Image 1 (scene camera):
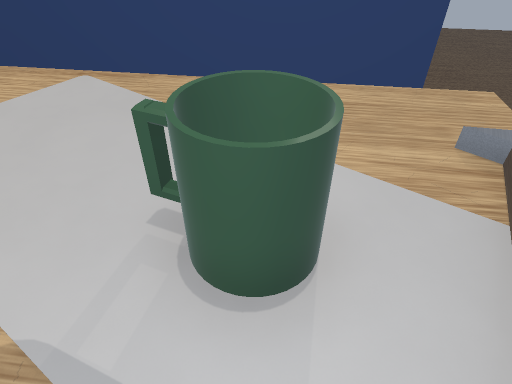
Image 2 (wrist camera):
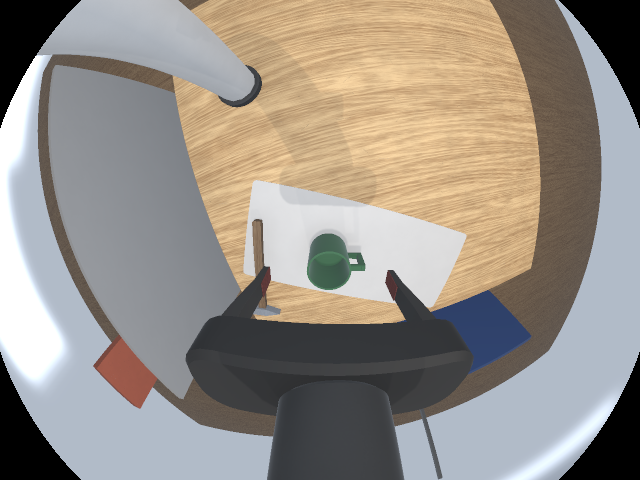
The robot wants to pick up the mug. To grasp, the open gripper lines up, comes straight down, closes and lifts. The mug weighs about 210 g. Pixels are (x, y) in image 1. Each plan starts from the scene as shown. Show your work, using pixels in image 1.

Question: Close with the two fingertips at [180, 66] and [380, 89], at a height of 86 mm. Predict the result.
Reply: Way in: clear.
The fingers overlap it by 4 mm from their tips.
They meet a corner or a slope.
That's too steep for friction to hold.
Answer: It slips out as the fingers close.

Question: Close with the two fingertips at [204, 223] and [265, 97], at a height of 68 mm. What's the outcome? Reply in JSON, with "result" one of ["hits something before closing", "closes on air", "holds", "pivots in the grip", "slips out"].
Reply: Way in: clear.
The fingers overlap it by 22 mm from their tips.
Width at the pads: 77 mm
Once gripped, the pads press on it head-on.
Weight: about 210 g
Center of mass: [243, 189], 2 mm horizontally from the middle of where it's gripped
The pads can hold that.
Answer: {"result": "holds"}

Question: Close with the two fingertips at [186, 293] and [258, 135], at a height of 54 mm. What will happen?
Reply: Way in: a finger hits the mug at [249, 72].
Answer: A finger hits the mug on the way in.

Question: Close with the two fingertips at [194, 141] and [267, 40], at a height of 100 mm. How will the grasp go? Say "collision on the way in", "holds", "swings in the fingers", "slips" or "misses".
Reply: Way in: clear.
Between the pads: nothing. They close 10 mm short of it.
Answer: misses

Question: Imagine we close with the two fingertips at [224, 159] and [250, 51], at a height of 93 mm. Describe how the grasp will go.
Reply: Way in: clear.
Between the pads: nothing. They close 3 mm short of it.
Answer: The fingers miss it, and close on air.

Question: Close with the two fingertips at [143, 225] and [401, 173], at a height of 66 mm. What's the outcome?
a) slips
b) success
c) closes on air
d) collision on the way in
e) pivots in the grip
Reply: Way in: clear.
The fingers overlap it by 24 mm from their tips.
They meet a corner or a slope.
That's too steep for friction to hold.
Answer: a
